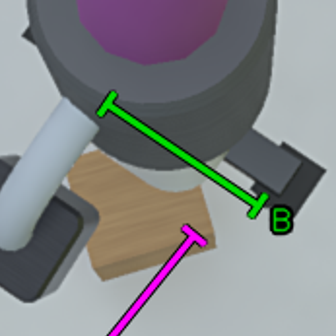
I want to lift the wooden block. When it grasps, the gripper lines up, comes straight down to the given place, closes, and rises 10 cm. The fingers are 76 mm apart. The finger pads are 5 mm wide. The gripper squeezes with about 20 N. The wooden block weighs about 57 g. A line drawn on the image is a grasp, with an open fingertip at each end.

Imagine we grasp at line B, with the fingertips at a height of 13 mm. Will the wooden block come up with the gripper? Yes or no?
No
